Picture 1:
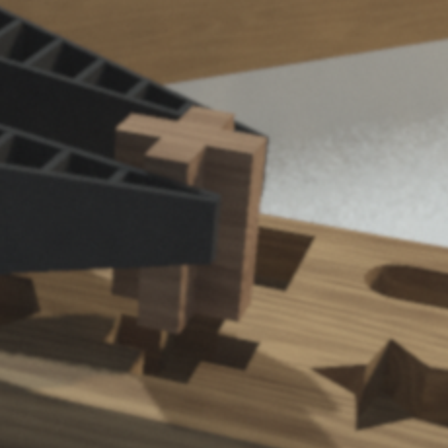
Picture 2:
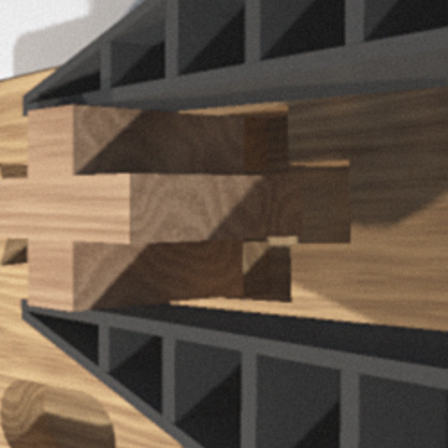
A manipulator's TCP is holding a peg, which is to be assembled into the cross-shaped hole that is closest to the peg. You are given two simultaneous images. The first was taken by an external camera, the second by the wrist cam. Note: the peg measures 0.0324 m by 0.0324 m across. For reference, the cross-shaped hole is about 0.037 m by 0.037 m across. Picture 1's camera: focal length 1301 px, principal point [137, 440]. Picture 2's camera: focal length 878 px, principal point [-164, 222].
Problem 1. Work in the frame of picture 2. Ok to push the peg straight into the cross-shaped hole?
Yes. It's lined up and straight, so slide it straight in.
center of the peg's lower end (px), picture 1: [180, 299]
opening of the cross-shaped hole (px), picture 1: [181, 341]
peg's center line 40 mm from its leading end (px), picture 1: [190, 142]
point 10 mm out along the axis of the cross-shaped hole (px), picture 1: [183, 306]
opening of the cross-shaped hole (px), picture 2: [253, 205]
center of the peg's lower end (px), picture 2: [218, 206]
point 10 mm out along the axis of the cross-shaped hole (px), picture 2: [220, 205]
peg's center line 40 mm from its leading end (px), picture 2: [60, 208]
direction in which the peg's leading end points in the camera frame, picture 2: [0.86, -0.02, 0.50]
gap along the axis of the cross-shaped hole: 11.6 mm
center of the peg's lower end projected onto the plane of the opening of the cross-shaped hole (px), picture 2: [257, 206]
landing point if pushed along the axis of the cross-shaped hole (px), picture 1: [178, 340]
